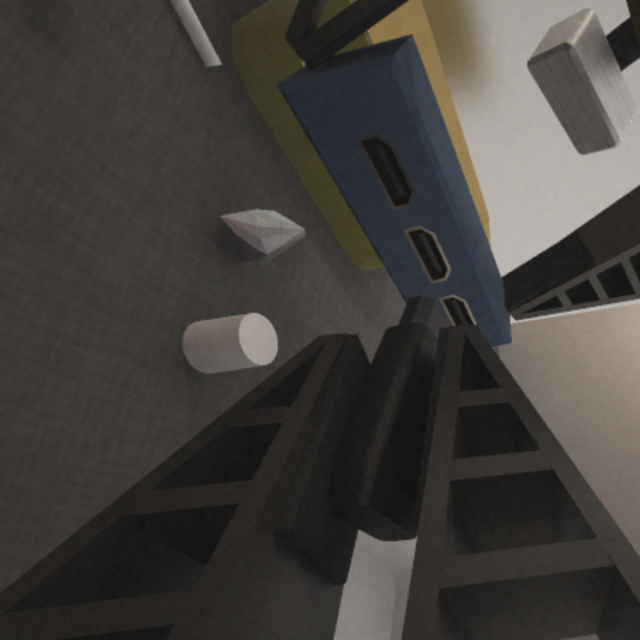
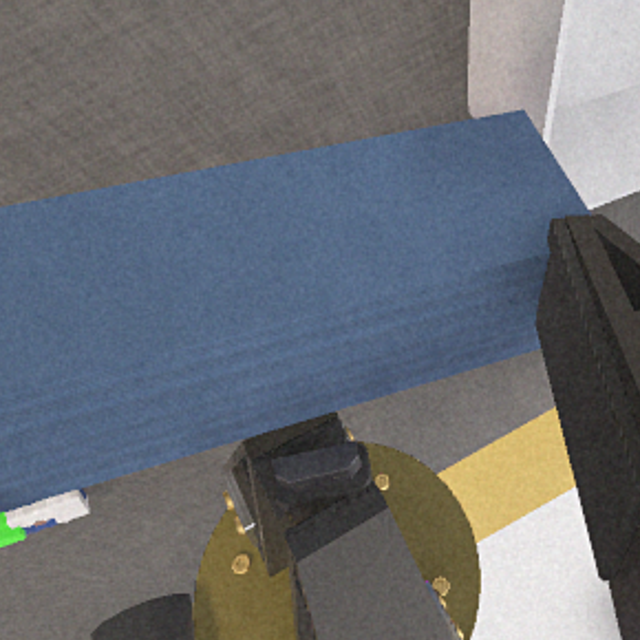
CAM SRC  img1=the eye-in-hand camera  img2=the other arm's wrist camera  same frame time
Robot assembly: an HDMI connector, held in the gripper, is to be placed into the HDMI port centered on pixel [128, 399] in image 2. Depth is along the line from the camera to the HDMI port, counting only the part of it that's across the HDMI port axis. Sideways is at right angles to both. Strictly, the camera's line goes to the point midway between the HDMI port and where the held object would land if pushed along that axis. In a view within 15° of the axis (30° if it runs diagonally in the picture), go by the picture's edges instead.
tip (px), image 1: (437, 320)
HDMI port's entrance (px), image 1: (390, 172)
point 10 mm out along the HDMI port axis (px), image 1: (381, 192)
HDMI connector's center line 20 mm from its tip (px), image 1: (412, 402)
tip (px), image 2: (316, 462)
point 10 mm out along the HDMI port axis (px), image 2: (150, 431)
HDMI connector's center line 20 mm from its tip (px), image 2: (326, 484)
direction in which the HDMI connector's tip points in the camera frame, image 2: [0.10, -0.49, -0.86]
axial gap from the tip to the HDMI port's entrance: 27.7 mm
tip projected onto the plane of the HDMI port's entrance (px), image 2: (297, 385)
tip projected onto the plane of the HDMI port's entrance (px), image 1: (448, 249)
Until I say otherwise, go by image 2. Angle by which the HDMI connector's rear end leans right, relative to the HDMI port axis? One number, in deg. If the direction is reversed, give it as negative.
+4
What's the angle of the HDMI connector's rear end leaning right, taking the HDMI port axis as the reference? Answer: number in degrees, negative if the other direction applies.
+4
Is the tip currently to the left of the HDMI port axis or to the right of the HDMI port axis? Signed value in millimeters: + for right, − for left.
+19.0
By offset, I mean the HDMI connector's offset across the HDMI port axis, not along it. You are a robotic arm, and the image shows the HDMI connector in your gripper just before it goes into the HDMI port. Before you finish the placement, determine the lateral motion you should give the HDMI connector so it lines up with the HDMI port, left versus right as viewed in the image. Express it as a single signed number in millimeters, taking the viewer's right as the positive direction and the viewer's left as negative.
-19.0 mm
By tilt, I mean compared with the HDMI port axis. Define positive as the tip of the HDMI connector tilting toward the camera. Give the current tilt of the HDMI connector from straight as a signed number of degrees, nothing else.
8
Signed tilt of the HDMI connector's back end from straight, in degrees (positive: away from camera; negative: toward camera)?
+8°
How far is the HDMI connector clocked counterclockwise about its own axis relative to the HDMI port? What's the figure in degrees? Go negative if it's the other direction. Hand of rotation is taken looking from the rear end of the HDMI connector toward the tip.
+6
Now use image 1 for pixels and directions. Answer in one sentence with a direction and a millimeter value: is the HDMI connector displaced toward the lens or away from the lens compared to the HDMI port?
It is displaced 13.7 mm away from the lens.
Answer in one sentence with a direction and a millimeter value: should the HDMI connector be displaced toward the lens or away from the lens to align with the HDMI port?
It should be displaced 13.7 mm toward the lens.
